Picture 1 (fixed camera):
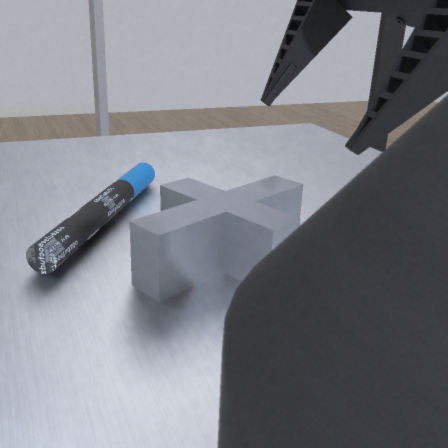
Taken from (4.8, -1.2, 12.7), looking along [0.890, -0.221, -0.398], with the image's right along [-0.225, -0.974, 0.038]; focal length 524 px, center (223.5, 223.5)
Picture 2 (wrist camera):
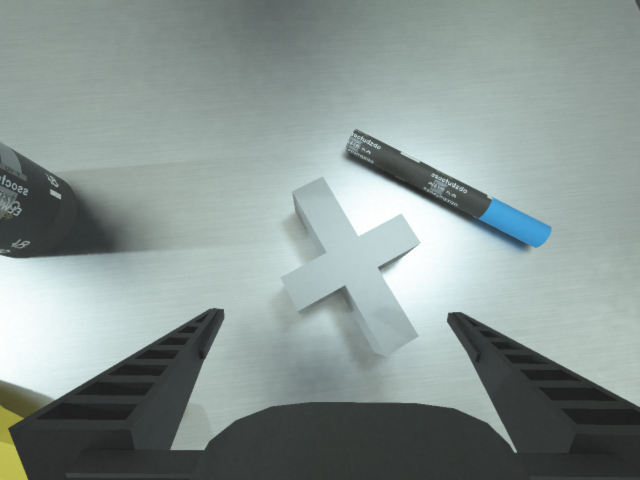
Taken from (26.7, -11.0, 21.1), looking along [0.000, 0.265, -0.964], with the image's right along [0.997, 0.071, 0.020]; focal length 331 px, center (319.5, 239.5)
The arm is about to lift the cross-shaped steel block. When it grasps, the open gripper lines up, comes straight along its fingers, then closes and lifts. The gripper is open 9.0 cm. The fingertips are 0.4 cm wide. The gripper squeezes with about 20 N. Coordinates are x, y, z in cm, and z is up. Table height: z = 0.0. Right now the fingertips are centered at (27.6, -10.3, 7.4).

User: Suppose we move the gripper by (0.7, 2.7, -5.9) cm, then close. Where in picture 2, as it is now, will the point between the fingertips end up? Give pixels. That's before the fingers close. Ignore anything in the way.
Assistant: (344, 273)

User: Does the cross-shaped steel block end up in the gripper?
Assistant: Yes.
